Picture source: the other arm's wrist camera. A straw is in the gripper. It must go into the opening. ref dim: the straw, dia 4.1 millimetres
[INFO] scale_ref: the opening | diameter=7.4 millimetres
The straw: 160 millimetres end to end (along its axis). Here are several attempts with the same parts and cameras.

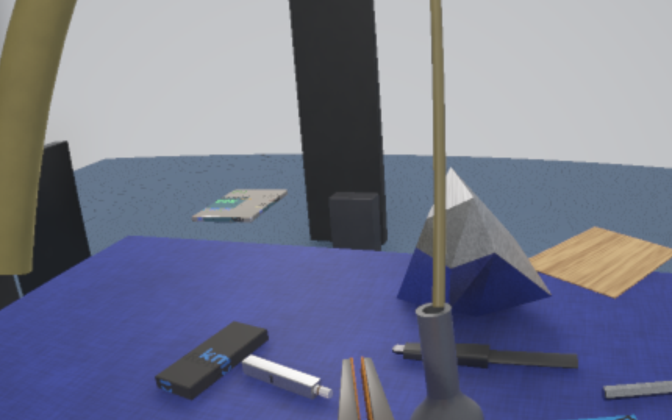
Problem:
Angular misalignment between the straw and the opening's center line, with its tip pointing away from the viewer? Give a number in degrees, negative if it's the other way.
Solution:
-20.0
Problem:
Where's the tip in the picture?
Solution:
x=438, y=306
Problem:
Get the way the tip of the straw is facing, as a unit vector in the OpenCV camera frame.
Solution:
[-0.02, 1.00, -0.01]

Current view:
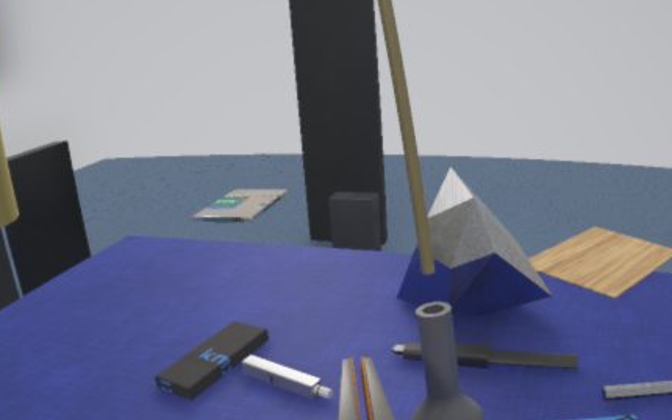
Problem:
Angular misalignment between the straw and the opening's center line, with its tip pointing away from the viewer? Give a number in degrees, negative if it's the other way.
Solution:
0.0
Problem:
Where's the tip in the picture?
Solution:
x=428, y=271
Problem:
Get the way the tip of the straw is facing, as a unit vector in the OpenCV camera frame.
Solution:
[0.18, 0.94, 0.30]

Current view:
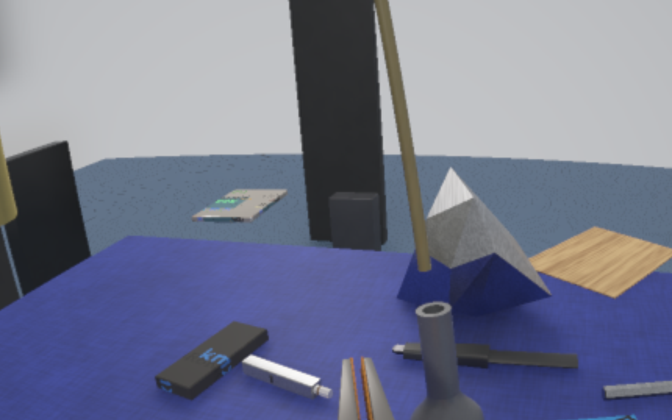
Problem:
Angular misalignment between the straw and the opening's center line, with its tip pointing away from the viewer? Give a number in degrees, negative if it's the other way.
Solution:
-0.1
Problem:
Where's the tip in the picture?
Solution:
x=425, y=269
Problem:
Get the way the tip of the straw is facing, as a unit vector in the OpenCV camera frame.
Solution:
[0.18, 0.94, 0.30]

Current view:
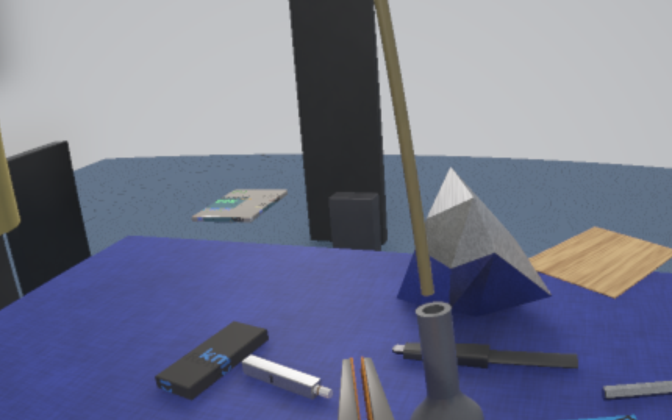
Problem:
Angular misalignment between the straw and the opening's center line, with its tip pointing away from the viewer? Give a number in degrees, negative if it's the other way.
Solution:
0.1
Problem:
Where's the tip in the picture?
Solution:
x=427, y=293
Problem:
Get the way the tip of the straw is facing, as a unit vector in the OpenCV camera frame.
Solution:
[0.18, 0.94, 0.30]

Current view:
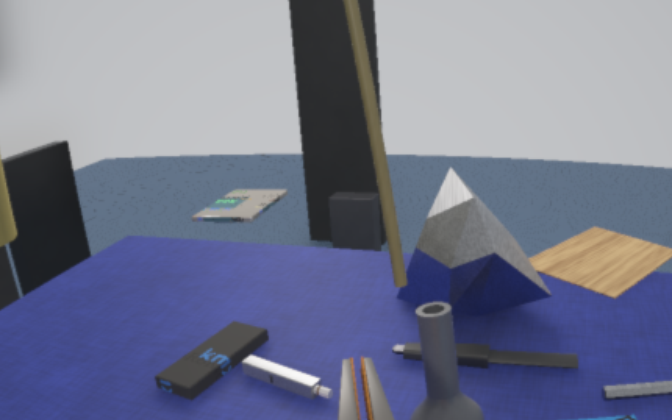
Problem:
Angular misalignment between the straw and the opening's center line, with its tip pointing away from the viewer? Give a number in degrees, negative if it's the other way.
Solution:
-2.5
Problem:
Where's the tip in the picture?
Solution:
x=401, y=284
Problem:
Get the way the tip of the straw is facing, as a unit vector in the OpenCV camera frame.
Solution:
[0.18, 0.95, 0.26]
